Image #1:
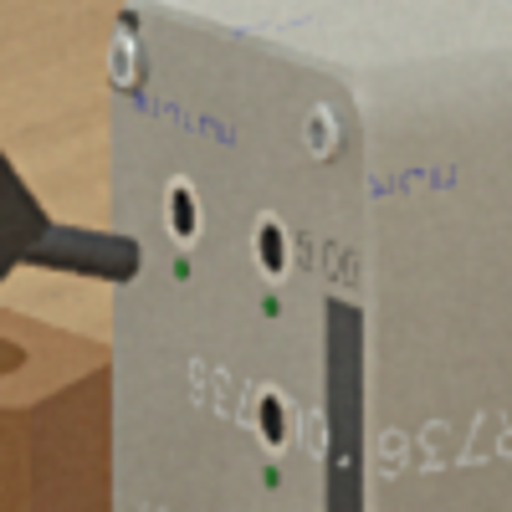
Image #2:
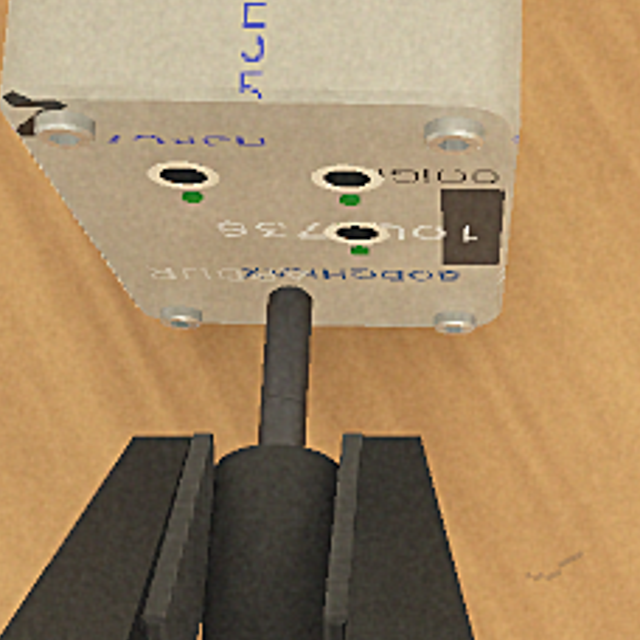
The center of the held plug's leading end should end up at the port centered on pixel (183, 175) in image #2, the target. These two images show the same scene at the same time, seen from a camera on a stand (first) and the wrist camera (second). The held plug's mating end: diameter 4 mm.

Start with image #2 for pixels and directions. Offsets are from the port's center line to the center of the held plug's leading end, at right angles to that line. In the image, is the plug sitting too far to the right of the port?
Yes

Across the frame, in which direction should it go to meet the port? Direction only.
left

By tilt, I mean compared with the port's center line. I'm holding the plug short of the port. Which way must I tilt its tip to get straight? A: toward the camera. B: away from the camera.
A

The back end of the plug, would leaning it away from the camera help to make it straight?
Yes
